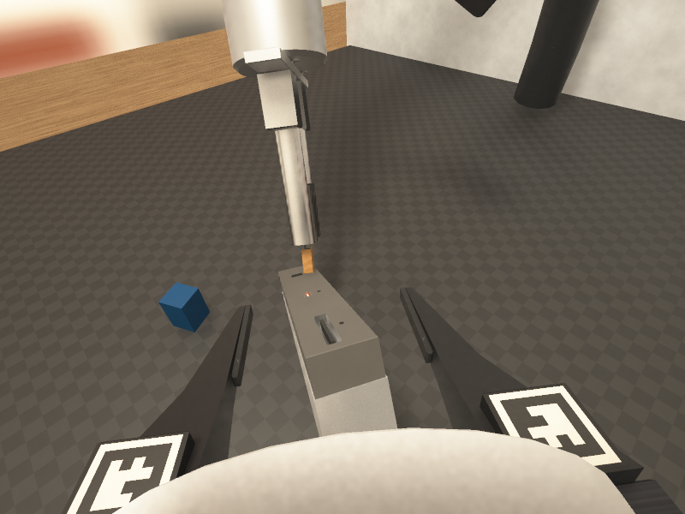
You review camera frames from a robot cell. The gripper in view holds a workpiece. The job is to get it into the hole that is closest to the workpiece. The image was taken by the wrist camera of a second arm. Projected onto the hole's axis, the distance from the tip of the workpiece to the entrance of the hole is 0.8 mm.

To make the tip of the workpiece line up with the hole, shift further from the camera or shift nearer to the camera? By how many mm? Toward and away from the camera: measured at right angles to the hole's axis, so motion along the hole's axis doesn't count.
Can't tell exactly from this view: somewhere between 0.0 mm and 15.0 mm further. I'd look again from closer, or from another side.
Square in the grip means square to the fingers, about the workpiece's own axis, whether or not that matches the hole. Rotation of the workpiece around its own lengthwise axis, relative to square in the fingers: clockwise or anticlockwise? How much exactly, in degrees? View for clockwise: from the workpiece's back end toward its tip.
Can't tell exactly from this view: probably between 26 deg clockwise and 24 deg anticlockwise. A closer look or another angle would help.
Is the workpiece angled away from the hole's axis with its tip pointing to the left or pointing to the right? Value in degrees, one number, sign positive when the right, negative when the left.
-7
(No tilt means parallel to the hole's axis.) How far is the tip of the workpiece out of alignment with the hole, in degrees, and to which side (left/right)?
7 degrees, left
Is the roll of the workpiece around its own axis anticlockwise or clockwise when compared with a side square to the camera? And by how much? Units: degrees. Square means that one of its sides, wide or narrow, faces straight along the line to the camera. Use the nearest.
Can't tell exactly from this view: somewhere between 35 deg clockwise and 15 deg anticlockwise. I'd look again from closer, or from another side.
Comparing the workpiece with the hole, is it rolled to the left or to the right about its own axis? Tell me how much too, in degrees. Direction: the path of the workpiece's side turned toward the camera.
Unclear from this view: somewhere between 52 deg left and 2 deg left. I'd look again from closer, or from another side.
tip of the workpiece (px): (309, 272)
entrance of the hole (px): (296, 275)
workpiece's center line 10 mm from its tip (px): (307, 258)
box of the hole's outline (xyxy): [291, 272, 302, 277]
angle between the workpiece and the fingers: 6 deg
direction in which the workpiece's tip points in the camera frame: [0.08, 0.98, 0.20]
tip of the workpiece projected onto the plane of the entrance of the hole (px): (309, 273)
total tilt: 7 deg
